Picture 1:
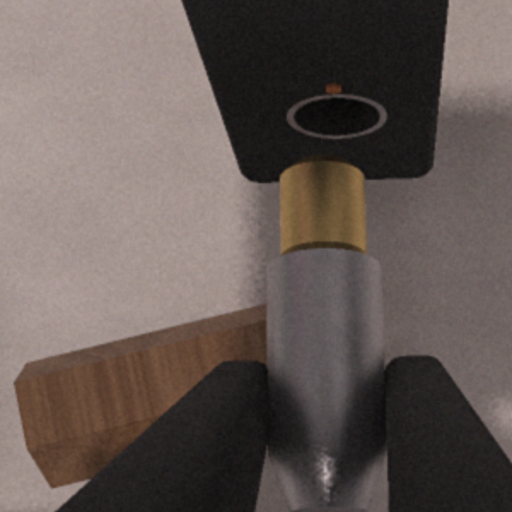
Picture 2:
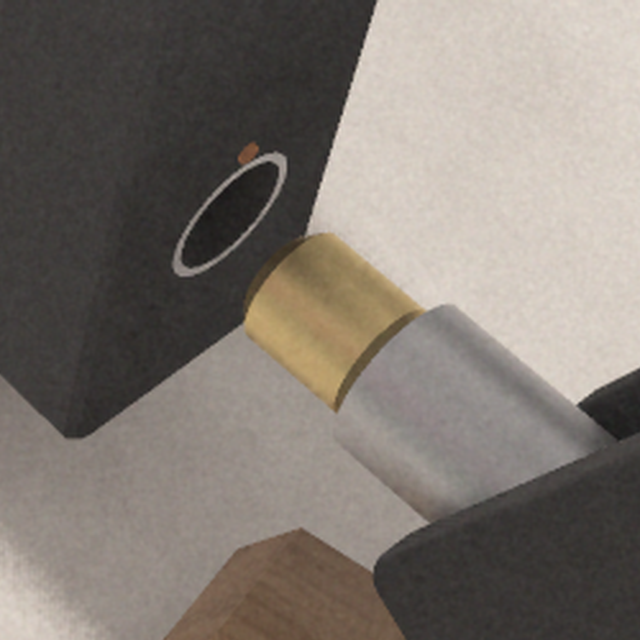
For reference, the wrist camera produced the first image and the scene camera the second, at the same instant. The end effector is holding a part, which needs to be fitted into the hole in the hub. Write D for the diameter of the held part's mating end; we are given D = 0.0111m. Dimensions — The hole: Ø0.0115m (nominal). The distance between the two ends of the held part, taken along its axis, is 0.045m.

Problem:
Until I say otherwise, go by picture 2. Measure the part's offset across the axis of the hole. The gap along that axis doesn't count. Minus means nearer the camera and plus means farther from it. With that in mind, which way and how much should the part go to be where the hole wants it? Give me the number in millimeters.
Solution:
+2 mm
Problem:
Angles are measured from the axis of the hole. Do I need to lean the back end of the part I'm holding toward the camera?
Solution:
No.
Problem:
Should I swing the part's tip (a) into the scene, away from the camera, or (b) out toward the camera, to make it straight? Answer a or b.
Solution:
b
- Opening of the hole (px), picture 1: (337, 117)
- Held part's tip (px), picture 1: (322, 168)
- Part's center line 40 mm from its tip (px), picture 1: (328, 471)
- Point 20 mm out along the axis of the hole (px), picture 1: (339, 261)
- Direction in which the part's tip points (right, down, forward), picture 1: [-0.03, -0.97, 0.23]
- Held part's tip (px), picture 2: (277, 274)
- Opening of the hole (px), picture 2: (229, 215)
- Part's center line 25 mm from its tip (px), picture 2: (492, 457)
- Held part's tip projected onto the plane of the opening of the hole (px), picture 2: (215, 217)
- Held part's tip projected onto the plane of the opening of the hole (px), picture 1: (321, 112)
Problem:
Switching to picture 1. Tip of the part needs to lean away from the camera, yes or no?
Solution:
No
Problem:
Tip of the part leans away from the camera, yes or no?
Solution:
Yes
